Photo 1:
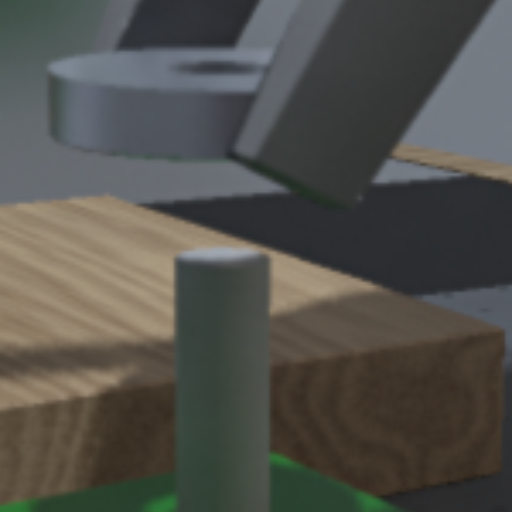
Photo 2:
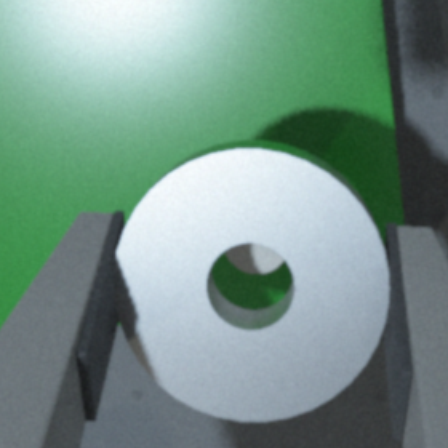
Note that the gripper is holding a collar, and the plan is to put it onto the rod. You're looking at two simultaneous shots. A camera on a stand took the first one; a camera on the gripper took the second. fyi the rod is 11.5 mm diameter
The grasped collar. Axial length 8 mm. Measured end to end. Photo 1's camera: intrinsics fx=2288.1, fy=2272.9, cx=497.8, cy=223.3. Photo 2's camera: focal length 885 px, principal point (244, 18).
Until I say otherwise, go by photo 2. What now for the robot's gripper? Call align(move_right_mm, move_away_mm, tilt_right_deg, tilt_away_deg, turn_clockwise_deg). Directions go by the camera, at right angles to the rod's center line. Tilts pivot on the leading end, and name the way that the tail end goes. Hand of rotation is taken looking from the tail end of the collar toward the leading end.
align(-0.1, 0.2, 0, 0, 0)
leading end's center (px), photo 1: (221, 134)
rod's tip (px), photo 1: (222, 257)
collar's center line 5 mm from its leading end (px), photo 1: (221, 92)
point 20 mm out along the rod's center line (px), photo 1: (223, 93)
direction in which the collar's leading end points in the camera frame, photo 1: [-0.02, 0.98, 0.19]
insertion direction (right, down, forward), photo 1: [-0.03, 0.98, 0.19]
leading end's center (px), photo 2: (252, 268)
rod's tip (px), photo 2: (256, 241)
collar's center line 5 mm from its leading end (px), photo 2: (251, 279)
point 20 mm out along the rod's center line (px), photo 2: (250, 280)
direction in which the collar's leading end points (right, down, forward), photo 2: [0.06, -0.04, 1.00]
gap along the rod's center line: 1.51 cm
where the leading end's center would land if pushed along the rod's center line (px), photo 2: (257, 240)
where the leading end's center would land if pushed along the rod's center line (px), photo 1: (221, 257)
